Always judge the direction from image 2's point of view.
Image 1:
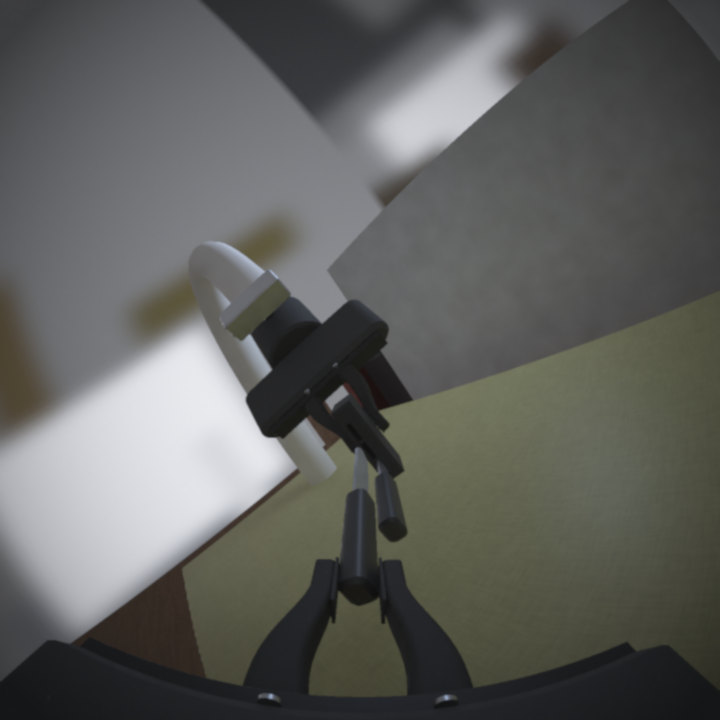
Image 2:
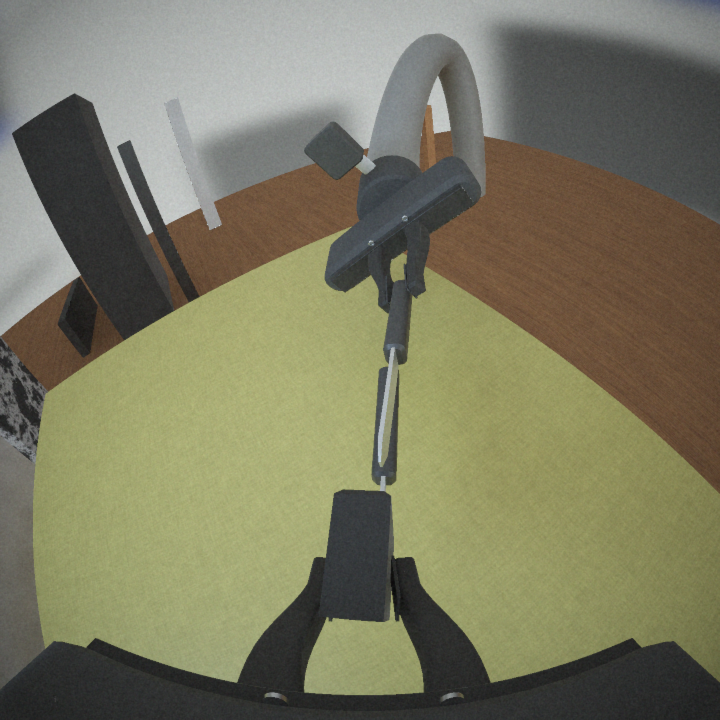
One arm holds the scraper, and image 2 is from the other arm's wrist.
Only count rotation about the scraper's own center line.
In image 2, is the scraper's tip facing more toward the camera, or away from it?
toward

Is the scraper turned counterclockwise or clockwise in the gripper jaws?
clockwise
